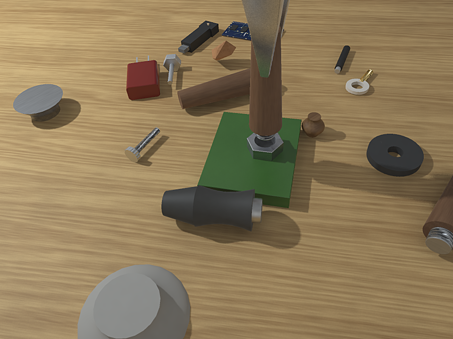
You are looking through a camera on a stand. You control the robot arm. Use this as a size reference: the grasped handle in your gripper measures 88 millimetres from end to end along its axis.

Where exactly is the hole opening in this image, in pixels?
(265, 140)

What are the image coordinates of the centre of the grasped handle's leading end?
(265, 133)

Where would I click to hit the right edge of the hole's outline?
(275, 140)

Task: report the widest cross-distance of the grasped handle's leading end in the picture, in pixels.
19

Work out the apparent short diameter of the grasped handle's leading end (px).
13

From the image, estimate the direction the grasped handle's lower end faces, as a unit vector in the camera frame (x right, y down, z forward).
[0.07, 0.64, 0.76]

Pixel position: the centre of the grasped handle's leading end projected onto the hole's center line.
(265, 130)

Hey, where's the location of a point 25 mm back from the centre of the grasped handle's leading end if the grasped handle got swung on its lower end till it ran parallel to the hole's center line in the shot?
(265, 108)

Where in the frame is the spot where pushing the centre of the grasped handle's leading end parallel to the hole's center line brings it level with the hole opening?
(265, 143)

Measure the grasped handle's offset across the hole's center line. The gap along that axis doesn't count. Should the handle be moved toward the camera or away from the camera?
away from the camera
